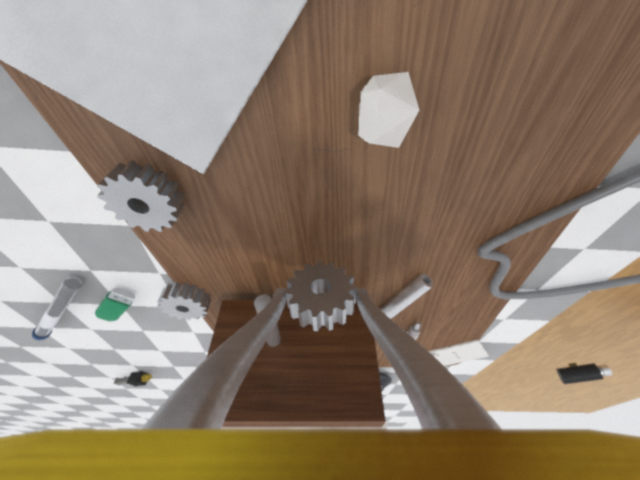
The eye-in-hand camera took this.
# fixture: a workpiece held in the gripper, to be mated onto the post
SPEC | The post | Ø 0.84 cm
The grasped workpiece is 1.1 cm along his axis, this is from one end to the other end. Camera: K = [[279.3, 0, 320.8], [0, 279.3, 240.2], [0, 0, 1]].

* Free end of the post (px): (262, 301)
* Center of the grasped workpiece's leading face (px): (321, 300)
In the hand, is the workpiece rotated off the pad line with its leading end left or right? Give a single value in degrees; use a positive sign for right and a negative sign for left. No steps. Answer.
2
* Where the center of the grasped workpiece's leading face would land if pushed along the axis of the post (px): (321, 303)
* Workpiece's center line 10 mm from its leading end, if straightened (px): (321, 289)
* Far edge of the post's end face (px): (262, 294)
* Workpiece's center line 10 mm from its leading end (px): (320, 287)
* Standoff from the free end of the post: 2.5 mm
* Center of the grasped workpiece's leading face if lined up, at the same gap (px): (262, 299)
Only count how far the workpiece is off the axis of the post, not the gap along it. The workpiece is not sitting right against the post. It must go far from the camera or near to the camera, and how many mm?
Far from the camera, by 6.5 mm.
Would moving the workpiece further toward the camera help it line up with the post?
No
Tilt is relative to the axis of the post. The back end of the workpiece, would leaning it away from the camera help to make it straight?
No
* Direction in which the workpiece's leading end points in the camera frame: [0.04, 0.75, 0.66]
